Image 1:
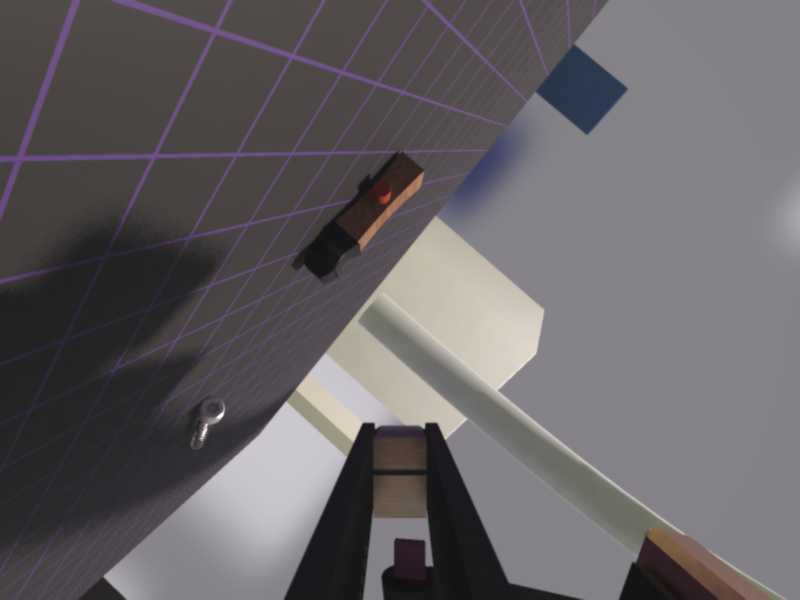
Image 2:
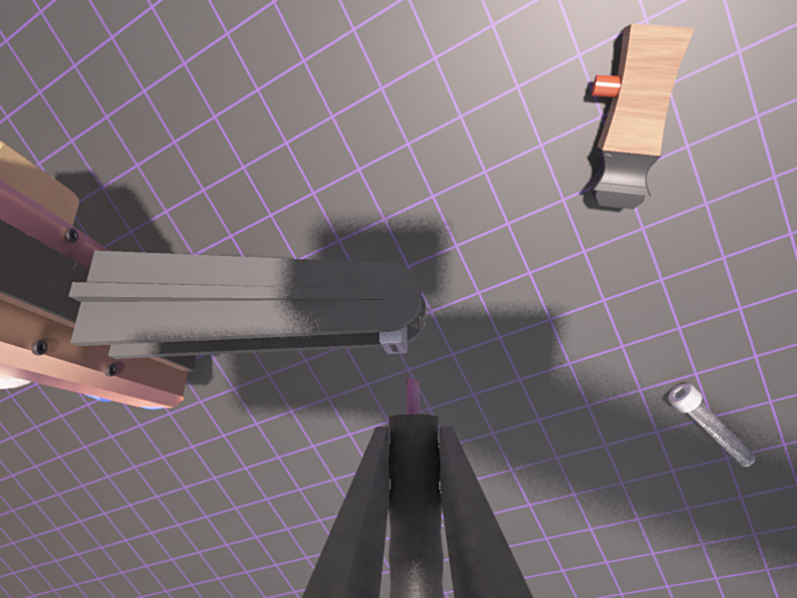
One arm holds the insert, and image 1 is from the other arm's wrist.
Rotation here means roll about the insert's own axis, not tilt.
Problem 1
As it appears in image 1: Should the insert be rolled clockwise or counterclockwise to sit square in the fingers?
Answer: Counterclockwise
